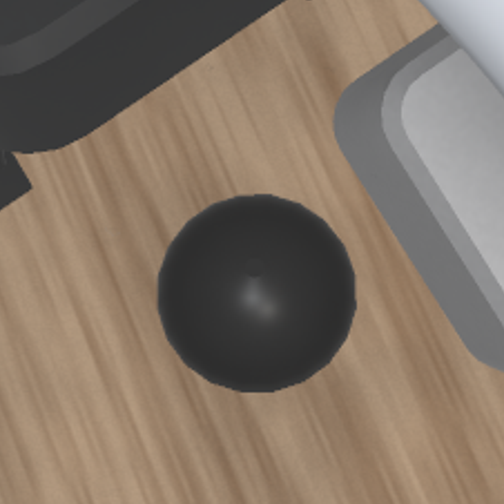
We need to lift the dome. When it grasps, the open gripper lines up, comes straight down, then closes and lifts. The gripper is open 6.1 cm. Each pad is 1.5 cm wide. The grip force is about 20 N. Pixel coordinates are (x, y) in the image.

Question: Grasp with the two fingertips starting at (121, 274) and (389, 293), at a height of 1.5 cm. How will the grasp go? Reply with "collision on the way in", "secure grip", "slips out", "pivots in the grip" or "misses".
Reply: slips out
